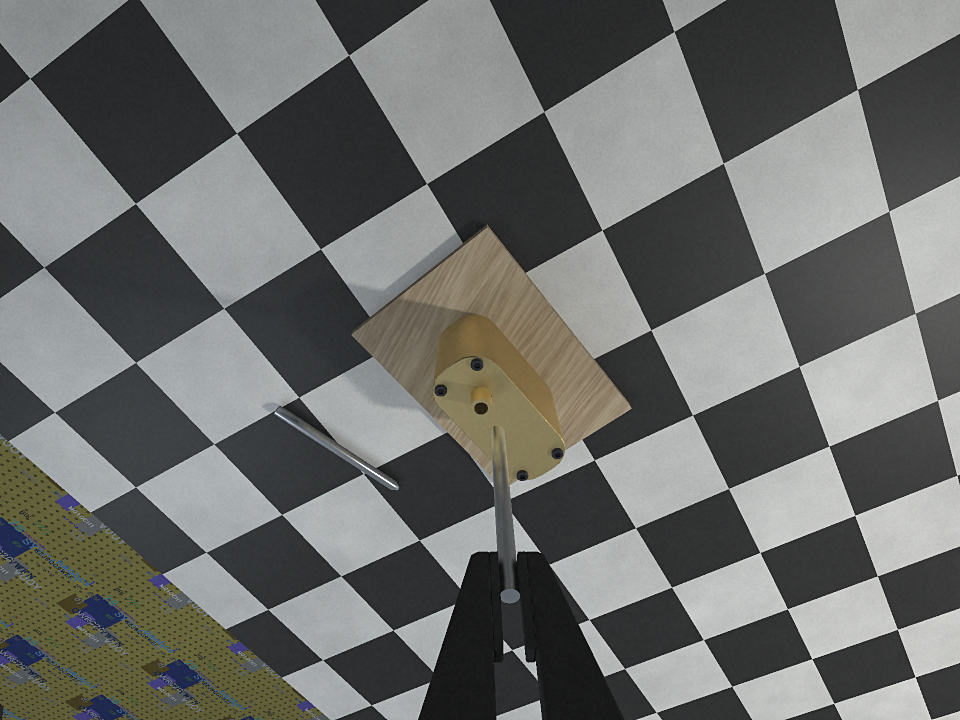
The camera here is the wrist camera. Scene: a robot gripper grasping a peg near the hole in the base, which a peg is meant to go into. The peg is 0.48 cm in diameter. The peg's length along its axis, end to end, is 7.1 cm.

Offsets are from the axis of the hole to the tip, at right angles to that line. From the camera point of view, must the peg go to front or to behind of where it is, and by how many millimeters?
To front, 1.9 mm
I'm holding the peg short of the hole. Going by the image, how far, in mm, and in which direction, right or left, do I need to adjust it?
5.3 mm, left
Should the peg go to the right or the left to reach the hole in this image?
The left
